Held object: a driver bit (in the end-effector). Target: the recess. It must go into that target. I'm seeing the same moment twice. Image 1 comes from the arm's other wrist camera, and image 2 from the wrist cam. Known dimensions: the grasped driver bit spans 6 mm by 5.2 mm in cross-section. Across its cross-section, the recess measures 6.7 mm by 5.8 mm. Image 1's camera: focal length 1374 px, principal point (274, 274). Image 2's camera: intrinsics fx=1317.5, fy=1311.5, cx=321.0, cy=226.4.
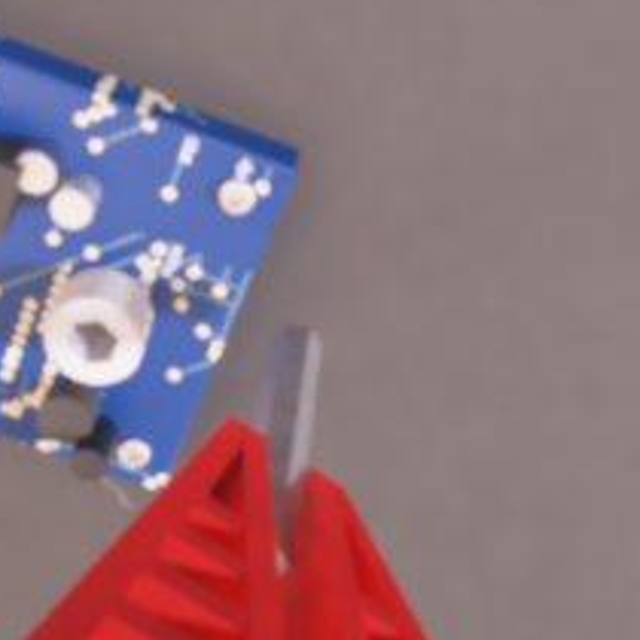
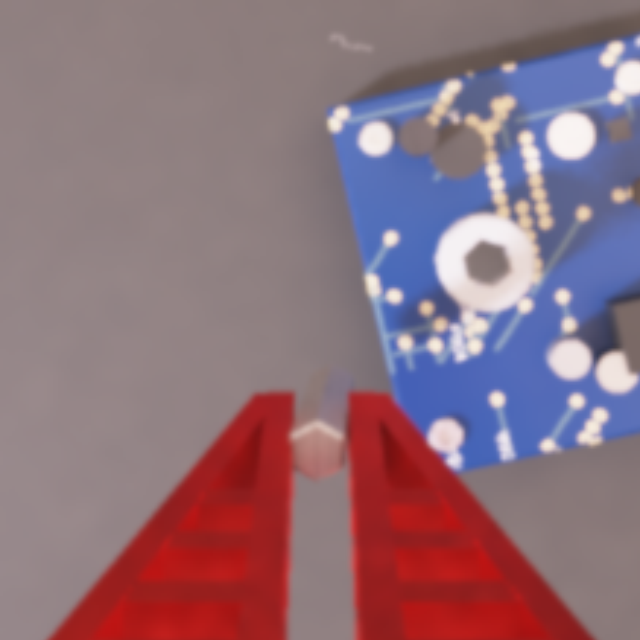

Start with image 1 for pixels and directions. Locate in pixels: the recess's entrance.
(92, 343)
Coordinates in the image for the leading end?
(296, 342)
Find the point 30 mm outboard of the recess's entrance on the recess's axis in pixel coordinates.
(34, 489)
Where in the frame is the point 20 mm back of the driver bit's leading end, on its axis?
(281, 435)
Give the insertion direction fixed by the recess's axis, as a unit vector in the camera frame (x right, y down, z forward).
[0.08, -0.46, 0.88]
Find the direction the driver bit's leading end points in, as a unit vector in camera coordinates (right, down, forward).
[0.09, -0.46, 0.88]
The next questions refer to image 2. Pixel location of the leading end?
(331, 385)
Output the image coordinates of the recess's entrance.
(487, 263)
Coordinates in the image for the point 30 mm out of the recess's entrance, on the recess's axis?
(508, 282)
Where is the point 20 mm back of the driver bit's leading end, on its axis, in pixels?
(325, 413)
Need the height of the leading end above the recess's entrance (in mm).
1.1
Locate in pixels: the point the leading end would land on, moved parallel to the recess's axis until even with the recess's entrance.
(332, 384)
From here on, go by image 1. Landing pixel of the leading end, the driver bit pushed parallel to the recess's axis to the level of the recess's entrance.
(297, 337)
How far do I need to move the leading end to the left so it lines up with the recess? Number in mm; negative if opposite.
23.9
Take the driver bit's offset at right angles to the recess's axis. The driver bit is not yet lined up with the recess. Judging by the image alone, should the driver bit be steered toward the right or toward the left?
Toward the left
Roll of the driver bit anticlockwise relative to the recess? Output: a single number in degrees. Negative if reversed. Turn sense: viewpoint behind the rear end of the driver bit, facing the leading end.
-13.6
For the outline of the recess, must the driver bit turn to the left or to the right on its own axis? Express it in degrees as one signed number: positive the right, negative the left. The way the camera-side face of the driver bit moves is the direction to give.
-13.6
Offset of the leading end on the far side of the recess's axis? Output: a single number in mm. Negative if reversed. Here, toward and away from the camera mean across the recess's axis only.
-8.2
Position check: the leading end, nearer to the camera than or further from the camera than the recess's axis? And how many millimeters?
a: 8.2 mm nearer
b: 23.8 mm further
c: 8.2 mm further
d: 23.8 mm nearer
a
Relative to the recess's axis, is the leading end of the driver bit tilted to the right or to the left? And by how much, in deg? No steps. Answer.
0.7° right
